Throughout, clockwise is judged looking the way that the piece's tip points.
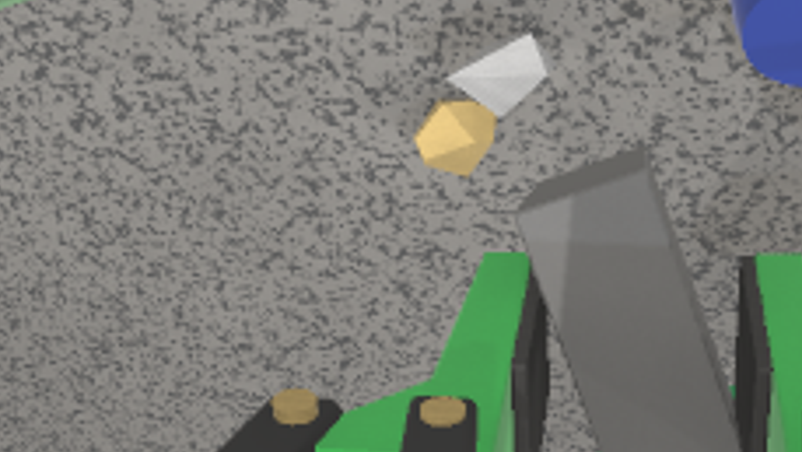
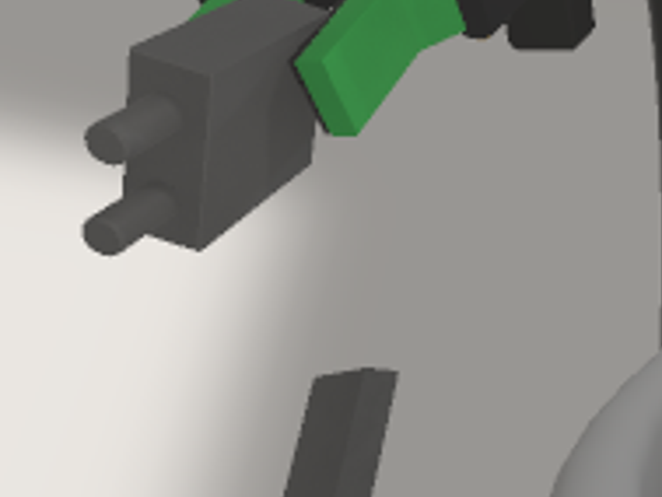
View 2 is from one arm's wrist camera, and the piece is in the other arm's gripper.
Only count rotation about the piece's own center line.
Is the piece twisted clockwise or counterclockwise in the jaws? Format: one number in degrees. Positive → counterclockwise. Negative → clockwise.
20
